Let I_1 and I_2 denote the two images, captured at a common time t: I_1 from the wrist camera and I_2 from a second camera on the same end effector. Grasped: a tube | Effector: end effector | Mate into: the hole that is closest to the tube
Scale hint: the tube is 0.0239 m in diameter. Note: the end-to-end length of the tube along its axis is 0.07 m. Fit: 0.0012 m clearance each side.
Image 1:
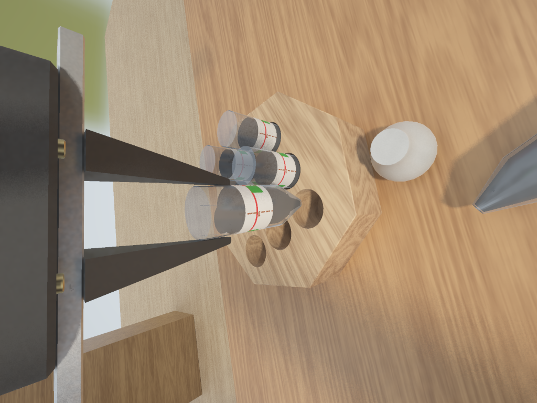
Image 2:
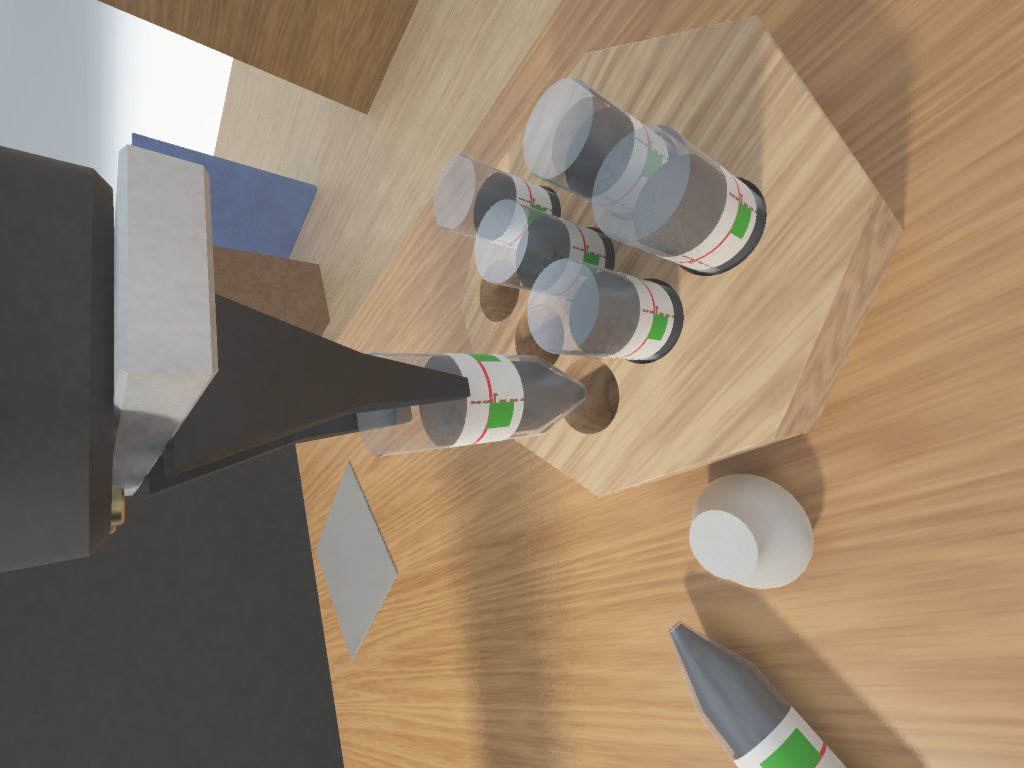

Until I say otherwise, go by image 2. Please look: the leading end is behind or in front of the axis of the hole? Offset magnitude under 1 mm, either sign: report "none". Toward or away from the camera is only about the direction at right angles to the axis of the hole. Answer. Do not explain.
In front

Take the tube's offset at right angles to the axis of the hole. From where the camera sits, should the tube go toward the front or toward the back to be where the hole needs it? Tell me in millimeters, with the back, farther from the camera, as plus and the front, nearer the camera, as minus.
+3.7 mm

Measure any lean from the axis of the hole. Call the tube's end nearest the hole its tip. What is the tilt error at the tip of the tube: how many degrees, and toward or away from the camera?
3° toward the camera

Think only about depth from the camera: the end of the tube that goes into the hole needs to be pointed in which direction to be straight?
Away from the camera

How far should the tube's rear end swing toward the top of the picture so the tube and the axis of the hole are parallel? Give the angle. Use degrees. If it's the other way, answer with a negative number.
1
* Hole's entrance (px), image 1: [306, 208]
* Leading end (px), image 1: [298, 203]
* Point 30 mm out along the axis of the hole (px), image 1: [274, 210]
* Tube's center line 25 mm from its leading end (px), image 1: [270, 205]
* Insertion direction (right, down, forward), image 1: [0.73, 0.00, 0.68]
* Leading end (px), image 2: [580, 392]
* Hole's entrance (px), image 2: [586, 396]
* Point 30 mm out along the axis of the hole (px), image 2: [524, 397]
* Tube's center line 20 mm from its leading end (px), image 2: [535, 395]
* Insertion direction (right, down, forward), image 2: [0.74, 0.00, 0.67]
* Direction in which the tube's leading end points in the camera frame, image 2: [0.77, -0.02, 0.63]
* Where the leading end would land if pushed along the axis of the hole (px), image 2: [595, 392]
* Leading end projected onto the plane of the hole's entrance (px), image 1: [306, 202]
